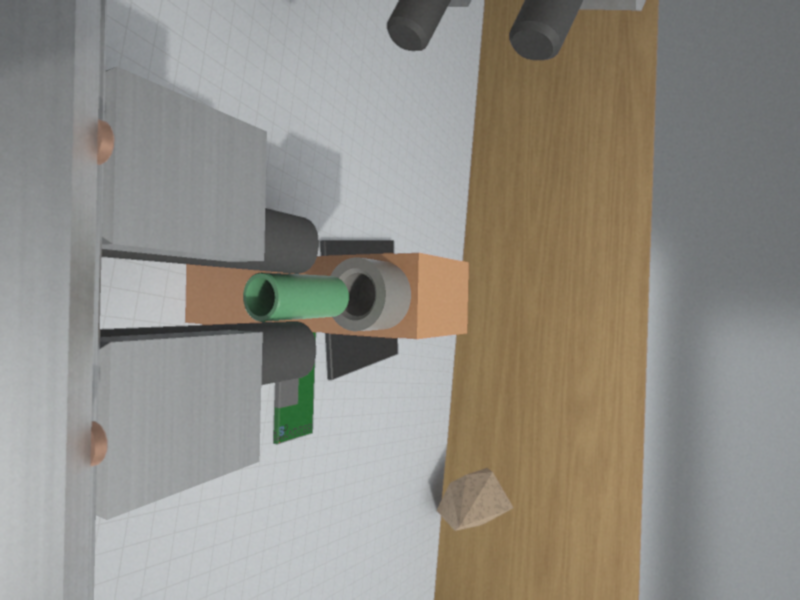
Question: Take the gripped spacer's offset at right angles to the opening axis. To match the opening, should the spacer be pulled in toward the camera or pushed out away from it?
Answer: Pulled in
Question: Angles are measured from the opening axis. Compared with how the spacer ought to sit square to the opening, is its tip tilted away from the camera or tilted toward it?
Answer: Away from the camera
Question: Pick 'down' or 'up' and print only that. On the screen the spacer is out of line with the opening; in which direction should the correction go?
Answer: up
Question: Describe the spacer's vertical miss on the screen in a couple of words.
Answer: Too far down
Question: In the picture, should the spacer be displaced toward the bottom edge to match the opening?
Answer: No
